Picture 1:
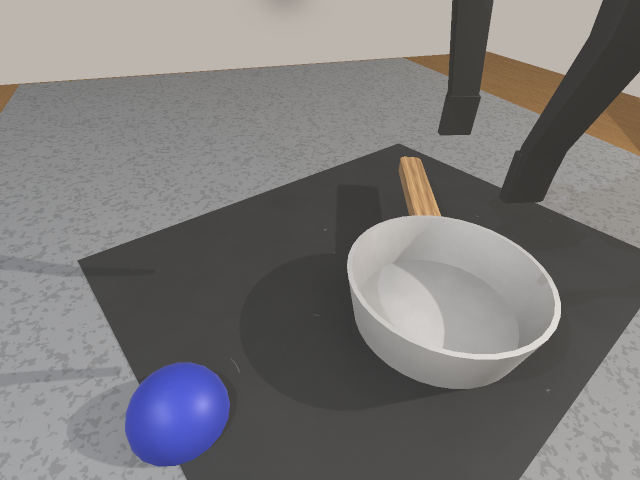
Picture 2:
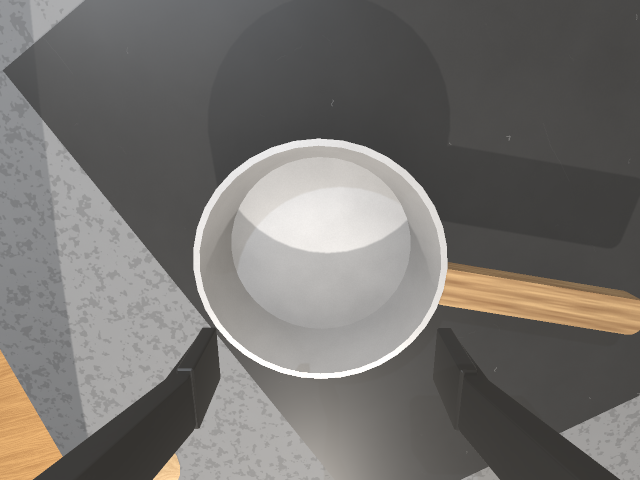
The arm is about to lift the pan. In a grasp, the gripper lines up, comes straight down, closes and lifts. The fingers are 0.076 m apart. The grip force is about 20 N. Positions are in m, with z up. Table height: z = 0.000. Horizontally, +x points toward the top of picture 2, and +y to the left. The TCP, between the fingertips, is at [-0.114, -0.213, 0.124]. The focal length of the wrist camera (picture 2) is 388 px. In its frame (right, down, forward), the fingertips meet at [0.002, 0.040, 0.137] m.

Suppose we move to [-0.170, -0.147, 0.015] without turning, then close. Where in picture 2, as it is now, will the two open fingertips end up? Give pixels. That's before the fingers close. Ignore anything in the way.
[168, 334] and [282, 334]

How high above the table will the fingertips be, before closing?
0.015 m

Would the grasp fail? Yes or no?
Yes
